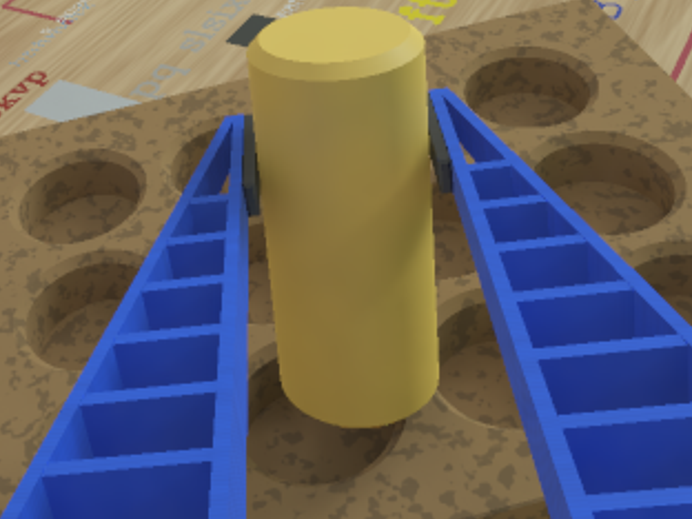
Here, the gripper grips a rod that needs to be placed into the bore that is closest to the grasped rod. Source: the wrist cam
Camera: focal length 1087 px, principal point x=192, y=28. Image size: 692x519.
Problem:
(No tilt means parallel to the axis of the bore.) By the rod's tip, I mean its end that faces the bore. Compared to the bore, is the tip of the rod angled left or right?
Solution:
Left.

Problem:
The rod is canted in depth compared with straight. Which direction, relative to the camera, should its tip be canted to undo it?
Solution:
Away from the camera

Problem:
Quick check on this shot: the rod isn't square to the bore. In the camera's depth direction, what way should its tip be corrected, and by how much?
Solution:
Away from the camera, 12°

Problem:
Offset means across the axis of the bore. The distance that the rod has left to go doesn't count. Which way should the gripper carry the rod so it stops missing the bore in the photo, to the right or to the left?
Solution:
It should carry it to the left.

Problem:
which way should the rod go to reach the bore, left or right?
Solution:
left

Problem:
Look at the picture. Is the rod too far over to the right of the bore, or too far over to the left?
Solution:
right
